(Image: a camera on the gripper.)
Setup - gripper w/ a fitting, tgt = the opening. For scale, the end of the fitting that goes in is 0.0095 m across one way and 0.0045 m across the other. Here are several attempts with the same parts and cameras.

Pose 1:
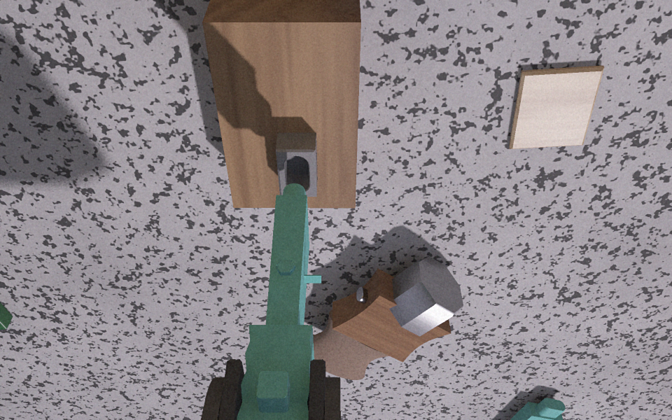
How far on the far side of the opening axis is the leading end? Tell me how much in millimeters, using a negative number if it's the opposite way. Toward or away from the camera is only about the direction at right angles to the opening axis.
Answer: 0

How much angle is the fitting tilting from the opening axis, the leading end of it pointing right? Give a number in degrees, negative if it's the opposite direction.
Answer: 0.0

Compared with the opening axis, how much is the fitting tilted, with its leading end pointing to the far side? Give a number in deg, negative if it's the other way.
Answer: 0.0

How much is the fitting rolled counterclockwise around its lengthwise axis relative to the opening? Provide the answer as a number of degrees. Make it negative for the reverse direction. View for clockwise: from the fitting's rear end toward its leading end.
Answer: 0.0

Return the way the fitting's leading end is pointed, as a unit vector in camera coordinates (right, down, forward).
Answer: [0.00, -0.69, 0.72]

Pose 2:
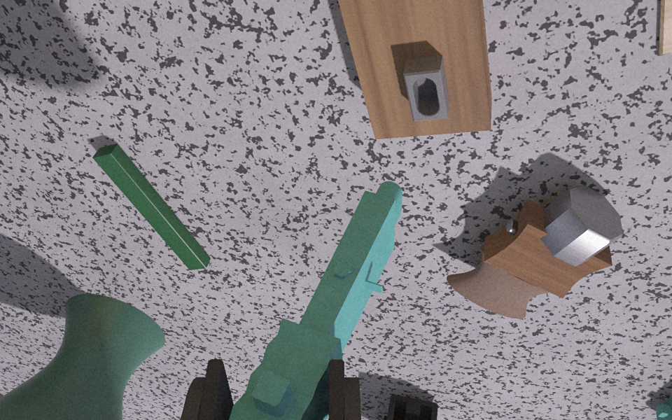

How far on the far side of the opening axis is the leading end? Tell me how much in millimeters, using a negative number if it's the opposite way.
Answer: 2

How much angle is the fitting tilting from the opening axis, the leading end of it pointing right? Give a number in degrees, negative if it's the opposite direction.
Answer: 11.9

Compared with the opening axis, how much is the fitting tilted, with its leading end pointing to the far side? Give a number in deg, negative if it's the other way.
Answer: -3.5

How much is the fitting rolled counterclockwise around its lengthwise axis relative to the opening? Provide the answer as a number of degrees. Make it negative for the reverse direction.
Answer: -12.2

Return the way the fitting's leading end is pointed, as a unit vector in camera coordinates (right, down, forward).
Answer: [0.40, -0.70, 0.59]

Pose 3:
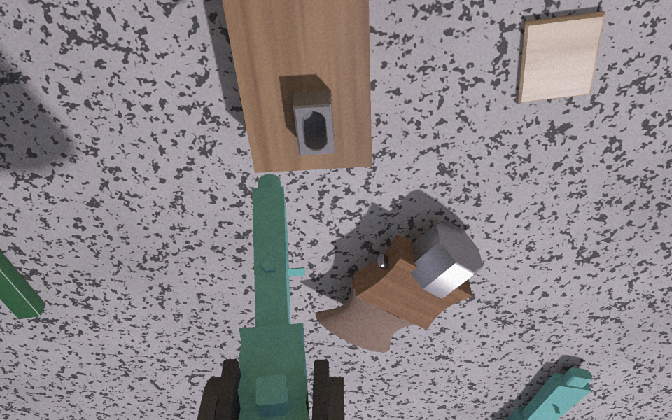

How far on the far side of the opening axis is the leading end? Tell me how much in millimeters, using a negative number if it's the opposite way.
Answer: 2

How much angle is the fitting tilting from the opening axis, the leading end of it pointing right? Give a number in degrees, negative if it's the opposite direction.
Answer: -5.1

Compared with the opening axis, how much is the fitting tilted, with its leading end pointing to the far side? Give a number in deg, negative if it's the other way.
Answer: -5.3

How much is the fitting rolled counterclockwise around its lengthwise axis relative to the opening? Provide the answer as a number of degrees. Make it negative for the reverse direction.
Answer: -3.2

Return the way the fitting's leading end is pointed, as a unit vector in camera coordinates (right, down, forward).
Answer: [-0.09, -0.74, 0.67]

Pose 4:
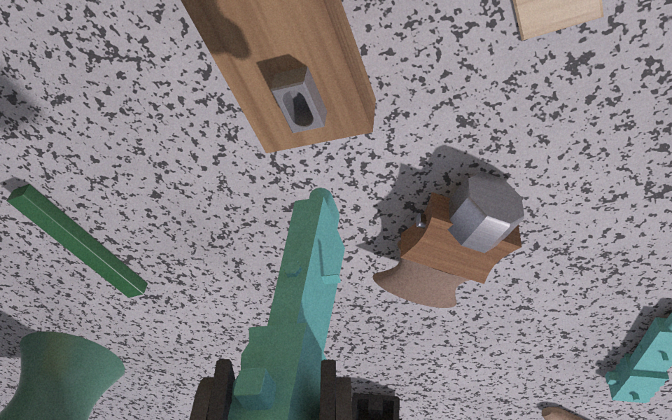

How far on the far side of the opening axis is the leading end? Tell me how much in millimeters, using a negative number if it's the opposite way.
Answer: 2

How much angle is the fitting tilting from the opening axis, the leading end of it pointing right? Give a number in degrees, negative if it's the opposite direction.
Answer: 2.4

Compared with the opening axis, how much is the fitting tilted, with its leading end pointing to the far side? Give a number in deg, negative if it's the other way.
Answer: 4.4

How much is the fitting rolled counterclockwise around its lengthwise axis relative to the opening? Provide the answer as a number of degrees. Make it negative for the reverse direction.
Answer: -1.3

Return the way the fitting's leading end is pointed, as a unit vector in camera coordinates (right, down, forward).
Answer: [0.13, -0.67, 0.73]

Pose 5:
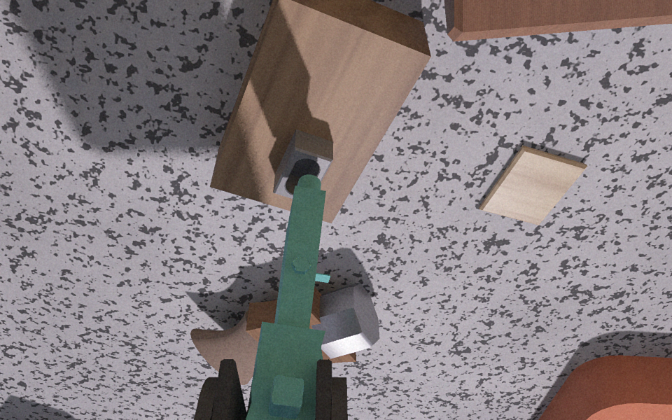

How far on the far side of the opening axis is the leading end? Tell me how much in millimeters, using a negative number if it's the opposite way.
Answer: 0

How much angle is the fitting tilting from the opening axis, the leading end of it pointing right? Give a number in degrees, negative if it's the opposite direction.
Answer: 2.9

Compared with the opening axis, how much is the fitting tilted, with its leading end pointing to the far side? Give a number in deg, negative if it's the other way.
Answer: -3.8

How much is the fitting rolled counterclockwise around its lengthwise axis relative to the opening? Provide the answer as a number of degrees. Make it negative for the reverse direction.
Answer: 12.5

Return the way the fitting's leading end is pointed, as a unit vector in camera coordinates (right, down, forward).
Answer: [0.06, -0.74, 0.67]

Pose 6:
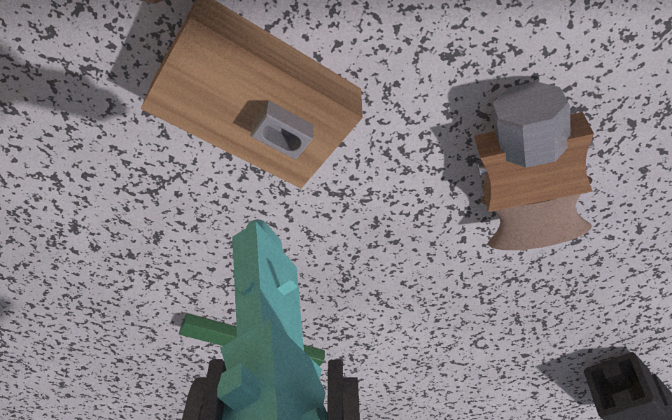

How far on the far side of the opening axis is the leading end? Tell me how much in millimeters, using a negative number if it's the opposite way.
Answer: 3

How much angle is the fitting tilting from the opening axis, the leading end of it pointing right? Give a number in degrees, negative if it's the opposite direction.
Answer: -6.1

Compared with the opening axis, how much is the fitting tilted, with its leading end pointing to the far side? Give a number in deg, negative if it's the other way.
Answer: 13.1

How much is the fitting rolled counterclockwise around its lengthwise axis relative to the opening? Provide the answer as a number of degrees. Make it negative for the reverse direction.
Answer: -23.9

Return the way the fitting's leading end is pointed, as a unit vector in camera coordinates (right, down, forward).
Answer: [-0.14, -0.52, 0.84]

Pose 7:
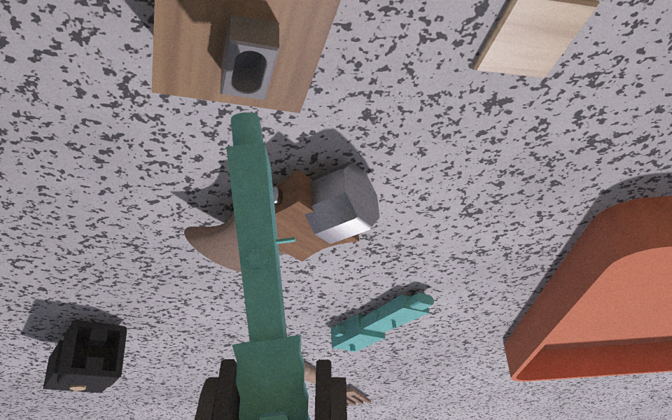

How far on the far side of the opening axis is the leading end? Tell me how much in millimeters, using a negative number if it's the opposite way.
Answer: 2

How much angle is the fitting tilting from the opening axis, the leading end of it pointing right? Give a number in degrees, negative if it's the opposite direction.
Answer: -6.8

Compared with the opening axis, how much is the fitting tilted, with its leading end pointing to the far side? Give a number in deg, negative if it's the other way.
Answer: -18.6

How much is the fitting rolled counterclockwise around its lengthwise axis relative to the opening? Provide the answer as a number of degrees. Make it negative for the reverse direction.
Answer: 15.8

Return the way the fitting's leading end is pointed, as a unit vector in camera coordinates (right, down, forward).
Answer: [-0.13, -0.97, 0.19]

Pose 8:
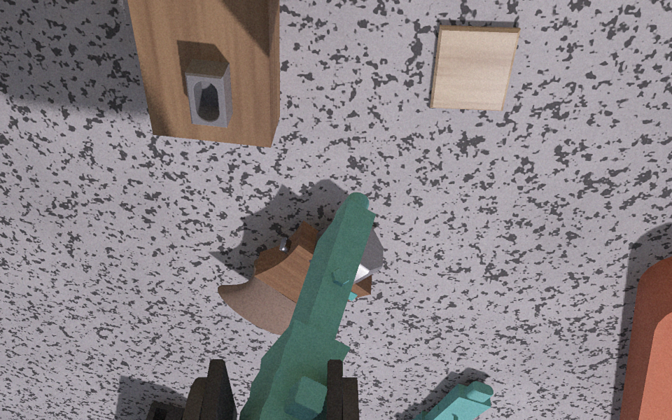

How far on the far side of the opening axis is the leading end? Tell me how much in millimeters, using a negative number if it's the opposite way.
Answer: 1

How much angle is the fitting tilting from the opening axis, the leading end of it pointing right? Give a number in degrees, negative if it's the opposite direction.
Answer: 8.3

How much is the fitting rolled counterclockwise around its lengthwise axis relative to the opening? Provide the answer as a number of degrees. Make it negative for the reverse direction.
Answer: -23.0

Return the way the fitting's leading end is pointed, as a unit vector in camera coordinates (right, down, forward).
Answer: [0.24, -0.66, 0.71]
